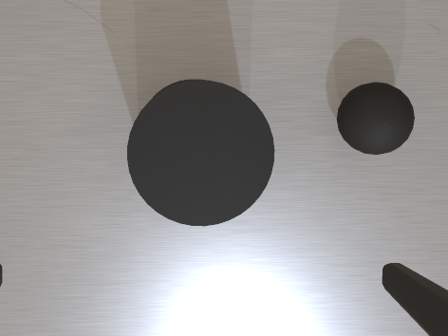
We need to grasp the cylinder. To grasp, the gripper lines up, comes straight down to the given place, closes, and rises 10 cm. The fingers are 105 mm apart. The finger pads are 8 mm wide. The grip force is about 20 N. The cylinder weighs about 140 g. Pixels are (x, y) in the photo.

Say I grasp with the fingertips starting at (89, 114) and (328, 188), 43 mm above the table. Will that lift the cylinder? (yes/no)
yes
